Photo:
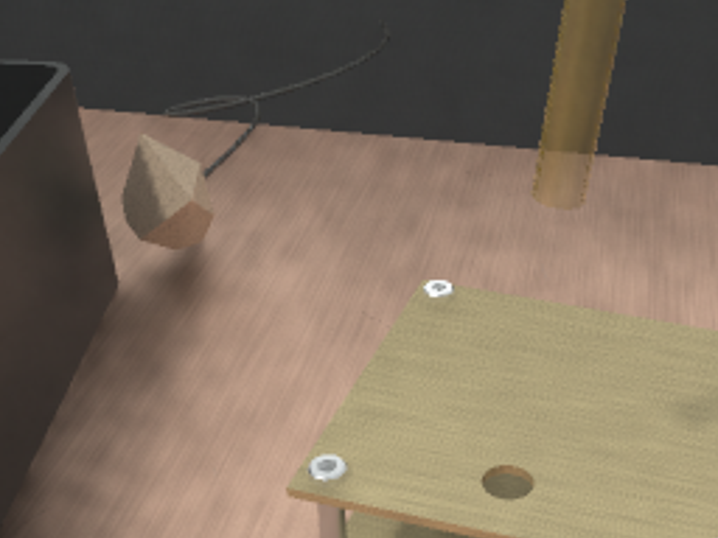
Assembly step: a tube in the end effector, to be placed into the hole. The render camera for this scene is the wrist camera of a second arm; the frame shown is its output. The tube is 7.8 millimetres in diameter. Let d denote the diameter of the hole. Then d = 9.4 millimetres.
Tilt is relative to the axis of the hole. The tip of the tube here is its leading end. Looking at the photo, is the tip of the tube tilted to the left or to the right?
To the left.
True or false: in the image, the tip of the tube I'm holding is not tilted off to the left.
False
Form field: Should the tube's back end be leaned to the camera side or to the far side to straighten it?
The back end should be leaned 3.8° to the camera side.
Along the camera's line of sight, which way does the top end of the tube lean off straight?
Away from the camera
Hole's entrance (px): [507, 482]
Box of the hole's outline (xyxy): [481, 465, 534, 499]
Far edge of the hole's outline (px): [509, 465]
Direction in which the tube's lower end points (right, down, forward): [-0.14, 0.79, 0.60]
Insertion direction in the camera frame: [-0.04, 0.75, 0.65]
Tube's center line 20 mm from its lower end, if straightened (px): [570, 55]
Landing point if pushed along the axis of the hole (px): [534, 475]
